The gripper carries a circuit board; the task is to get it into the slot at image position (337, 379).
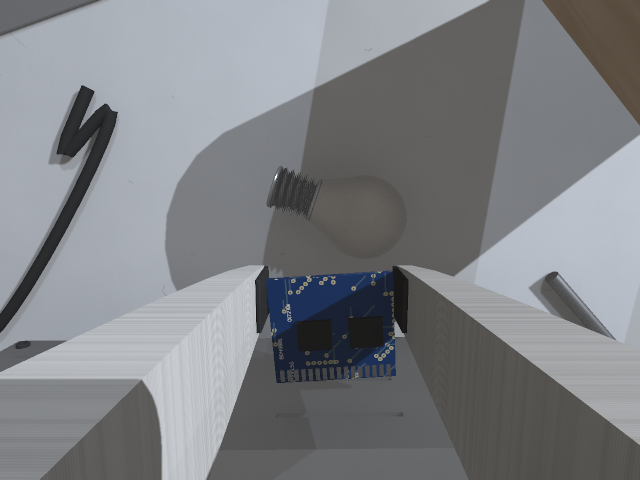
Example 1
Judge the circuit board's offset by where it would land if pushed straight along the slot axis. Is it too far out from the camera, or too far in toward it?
Too far in toward the camera, 12.4 mm.
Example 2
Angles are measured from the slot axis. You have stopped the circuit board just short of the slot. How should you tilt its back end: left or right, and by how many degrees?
Right, 3°
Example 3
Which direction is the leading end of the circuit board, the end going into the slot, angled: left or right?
right
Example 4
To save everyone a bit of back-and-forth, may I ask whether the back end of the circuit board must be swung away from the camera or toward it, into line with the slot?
Away
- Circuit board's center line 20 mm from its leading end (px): (331, 313)
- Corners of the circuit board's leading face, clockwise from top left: (277, 380), (394, 373), (395, 376), (276, 383)
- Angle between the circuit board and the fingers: 86 degrees
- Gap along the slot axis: 6.9 mm
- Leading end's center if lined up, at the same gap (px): (337, 359)
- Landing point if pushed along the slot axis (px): (336, 400)
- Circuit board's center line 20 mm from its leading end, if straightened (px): (335, 311)
